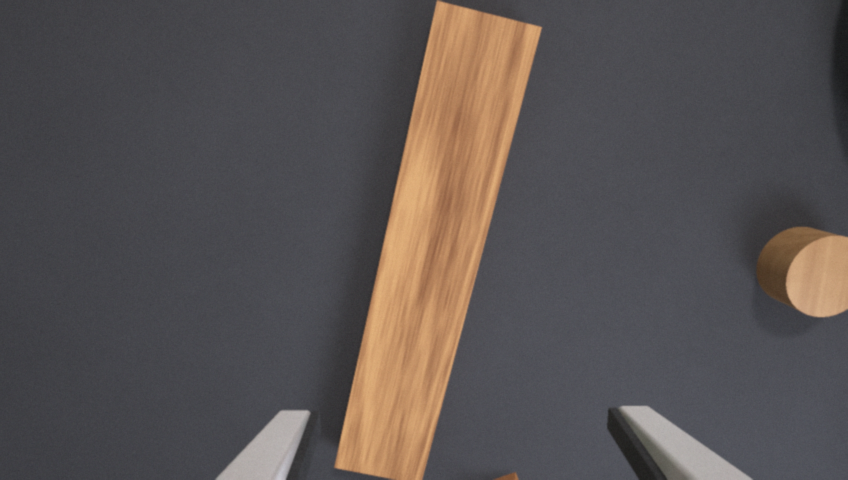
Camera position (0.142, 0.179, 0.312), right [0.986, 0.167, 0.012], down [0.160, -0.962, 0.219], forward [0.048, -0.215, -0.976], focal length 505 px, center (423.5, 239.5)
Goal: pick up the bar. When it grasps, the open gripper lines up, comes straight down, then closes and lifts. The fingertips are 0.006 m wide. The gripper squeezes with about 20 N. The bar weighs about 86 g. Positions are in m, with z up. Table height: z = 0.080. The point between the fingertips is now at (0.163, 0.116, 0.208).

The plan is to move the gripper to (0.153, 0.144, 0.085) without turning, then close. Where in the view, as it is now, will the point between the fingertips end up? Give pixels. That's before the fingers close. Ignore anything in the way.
(430, 209)

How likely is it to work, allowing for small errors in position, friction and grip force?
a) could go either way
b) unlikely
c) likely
c
